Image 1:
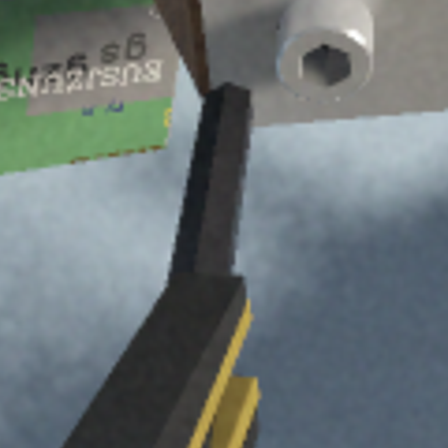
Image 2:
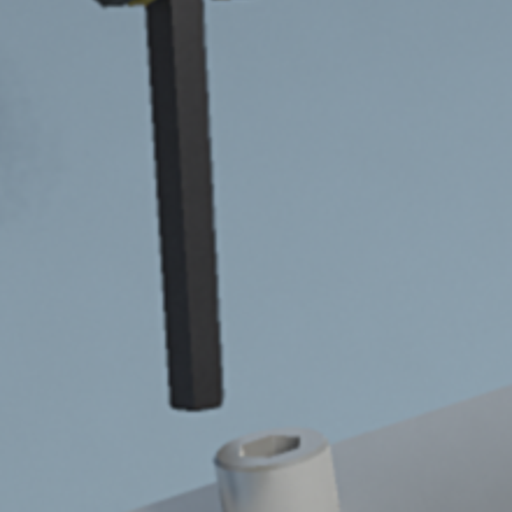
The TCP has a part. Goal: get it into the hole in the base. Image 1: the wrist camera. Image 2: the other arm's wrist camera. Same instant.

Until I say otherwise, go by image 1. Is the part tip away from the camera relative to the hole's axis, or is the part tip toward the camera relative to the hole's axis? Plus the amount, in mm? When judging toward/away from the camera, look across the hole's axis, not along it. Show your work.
Image 1: leading end at [229, 102], hole at [325, 66]
Image 2: leading end at [197, 405], hole at [270, 446]
Let g be the gap along the axis, d the offset away from image 1's camera, and s the offset to the right in image 1
s ≈ -9.7 mm
In image 1 it looks 3.5 mm out along the axis: 0.62 g + 0.78 d + 0.04 s = 3.5
In image 2 it looks 4.8 mm out along the axis: 0.95 g - 0.1 d - 0.31 s = 4.8
Solving: g = 2.2 mm, d = 3.2 mm
Final answer: Away, 3.2 mm
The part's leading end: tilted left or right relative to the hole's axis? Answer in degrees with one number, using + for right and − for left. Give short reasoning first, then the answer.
Leading end at [229, 102]
20 mm back along its center line: [209, 223]
If it were straight, that would be at [211, 246]
The difference has a component of 3.1 px left
At about 11.35 px/mm, that's 3.1 / 11.35 = 0.3 mm
Its tail end leans asin(0.3 / 20) = 1° that way, so its leading end points right
Final answer: 1
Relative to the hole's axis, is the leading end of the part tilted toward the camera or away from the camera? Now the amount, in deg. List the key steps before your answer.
If it were straight, the part would be seen about 40° from end-on
It's seen about 32° from end-on
Its tail end leans 40 - 32 = 8° toward the camera, so its leading end points away from the camera
Final answer: Away, 8°
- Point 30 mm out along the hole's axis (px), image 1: [320, 284]
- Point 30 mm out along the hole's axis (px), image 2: [211, 101]
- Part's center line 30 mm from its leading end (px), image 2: [178, 69]
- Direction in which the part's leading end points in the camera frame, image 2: [0.03, 0.95, 0.30]
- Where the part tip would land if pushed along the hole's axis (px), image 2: [201, 428]
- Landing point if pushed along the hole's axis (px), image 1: [230, 89]
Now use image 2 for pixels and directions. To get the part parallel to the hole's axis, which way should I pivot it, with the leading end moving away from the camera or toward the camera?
Away
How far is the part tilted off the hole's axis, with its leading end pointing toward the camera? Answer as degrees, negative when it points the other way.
3
